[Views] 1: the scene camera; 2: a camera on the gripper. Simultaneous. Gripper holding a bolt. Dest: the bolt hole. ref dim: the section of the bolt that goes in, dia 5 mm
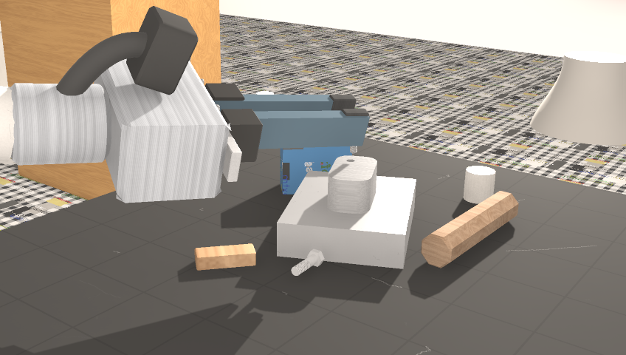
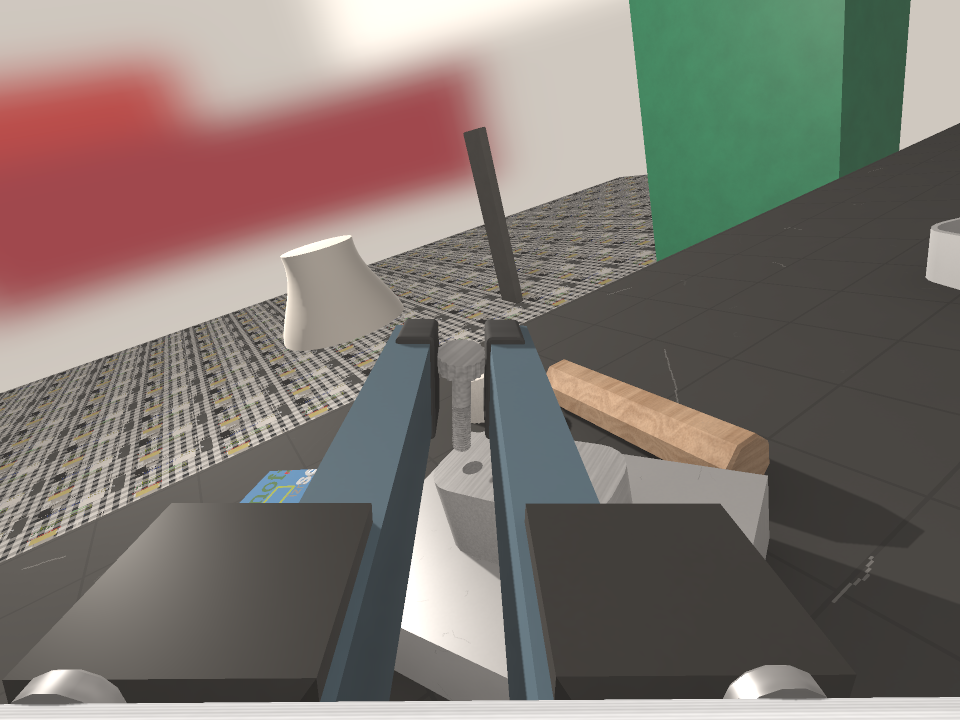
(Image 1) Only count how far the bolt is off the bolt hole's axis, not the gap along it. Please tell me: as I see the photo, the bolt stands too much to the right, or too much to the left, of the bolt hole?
Too much to the right

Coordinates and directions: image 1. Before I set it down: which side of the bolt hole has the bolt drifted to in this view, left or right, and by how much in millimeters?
Right, 1.8 millimeters

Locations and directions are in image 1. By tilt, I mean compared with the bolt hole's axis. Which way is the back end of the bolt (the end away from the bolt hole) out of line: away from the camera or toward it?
Toward it

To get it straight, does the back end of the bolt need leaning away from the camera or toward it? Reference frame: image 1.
Away from the camera

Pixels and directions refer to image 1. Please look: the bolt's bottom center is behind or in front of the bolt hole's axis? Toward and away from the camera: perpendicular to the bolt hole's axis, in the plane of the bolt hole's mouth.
behind

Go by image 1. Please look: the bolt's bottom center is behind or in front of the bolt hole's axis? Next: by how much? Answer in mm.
2.7 mm behind
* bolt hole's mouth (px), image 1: (350, 160)
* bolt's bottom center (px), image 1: (353, 151)
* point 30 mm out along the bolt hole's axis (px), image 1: (352, 118)
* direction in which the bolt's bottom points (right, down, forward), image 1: [0.06, 0.79, 0.61]
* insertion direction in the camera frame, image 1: [-0.02, 0.94, 0.34]
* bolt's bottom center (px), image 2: (461, 445)
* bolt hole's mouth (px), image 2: (472, 467)
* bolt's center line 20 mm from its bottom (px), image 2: (461, 388)
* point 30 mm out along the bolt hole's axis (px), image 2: (443, 370)
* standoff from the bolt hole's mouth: 5.7 mm
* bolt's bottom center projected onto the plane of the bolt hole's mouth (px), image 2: (466, 462)
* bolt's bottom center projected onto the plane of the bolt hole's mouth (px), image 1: (353, 159)
